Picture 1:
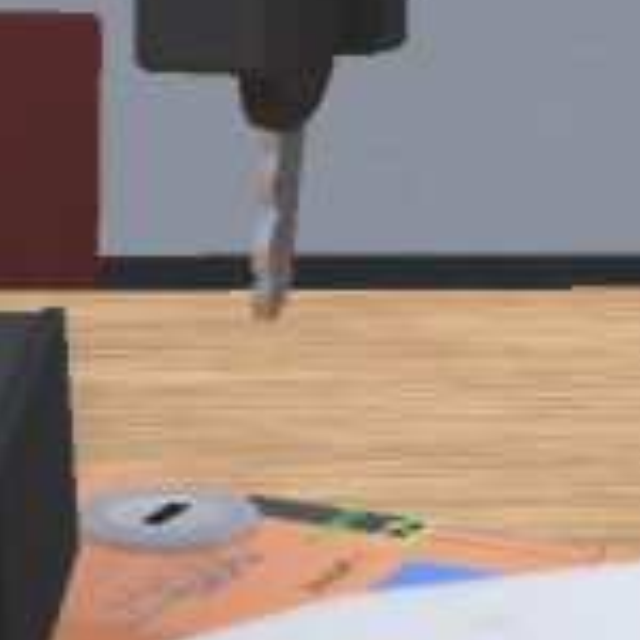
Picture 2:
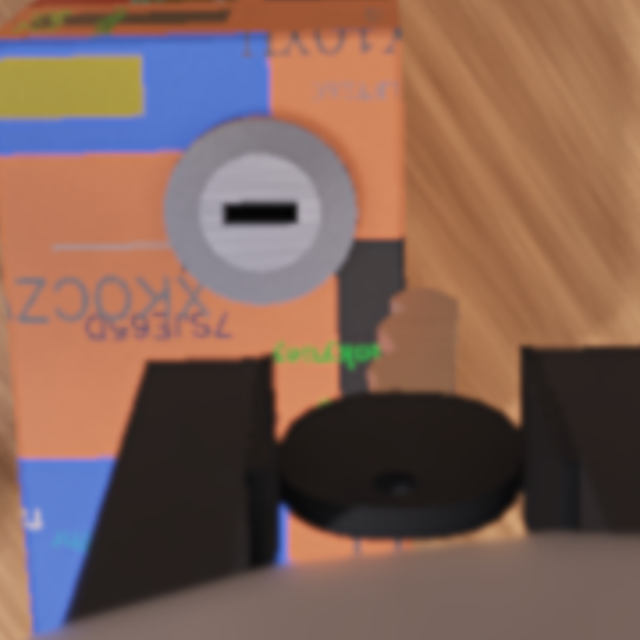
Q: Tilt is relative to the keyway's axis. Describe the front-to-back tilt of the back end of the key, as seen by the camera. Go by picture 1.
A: Leaning toward the camera

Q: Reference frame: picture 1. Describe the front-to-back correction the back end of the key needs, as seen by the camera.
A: Leaning away from the camera

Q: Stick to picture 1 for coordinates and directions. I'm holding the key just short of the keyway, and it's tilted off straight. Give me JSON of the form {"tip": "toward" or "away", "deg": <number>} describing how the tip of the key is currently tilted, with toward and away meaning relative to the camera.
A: {"tip": "away", "deg": 7}

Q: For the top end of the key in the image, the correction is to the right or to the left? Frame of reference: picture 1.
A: left

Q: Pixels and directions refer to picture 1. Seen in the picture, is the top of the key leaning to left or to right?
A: right

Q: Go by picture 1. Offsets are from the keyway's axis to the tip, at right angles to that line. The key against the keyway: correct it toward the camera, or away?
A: toward the camera

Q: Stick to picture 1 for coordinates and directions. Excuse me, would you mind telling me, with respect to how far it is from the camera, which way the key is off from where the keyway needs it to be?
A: Too far from the camera

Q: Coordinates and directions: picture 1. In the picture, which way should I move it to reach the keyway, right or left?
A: left
